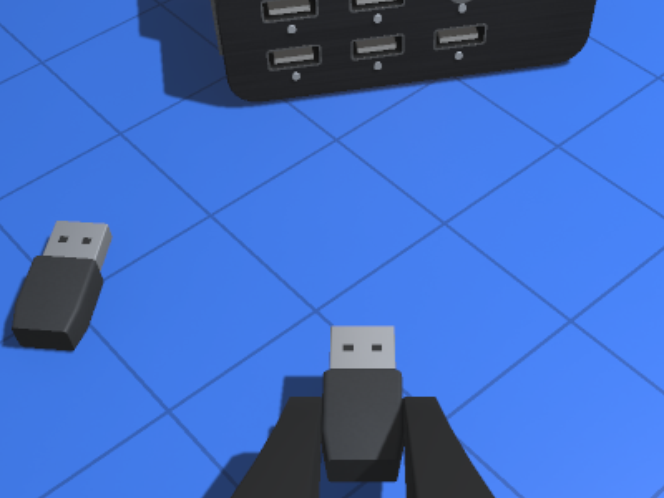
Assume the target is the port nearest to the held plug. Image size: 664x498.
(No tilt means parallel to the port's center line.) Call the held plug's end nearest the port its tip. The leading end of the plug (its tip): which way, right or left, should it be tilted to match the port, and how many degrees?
Left, 9°
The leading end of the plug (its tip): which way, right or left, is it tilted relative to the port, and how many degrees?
Right, 9°
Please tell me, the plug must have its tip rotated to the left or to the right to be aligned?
To the left.
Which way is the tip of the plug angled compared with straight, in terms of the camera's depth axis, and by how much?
Away from the camera, 6°
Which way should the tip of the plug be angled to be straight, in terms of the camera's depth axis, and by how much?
Toward the camera, 6°
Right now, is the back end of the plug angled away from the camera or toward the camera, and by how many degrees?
Toward the camera, 6 degrees
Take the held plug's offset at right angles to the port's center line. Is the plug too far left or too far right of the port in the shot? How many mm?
Right, 2 mm
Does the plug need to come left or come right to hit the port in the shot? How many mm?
Left, 2 mm
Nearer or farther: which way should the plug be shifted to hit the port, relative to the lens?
Farther
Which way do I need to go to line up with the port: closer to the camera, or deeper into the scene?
Deeper into the scene.
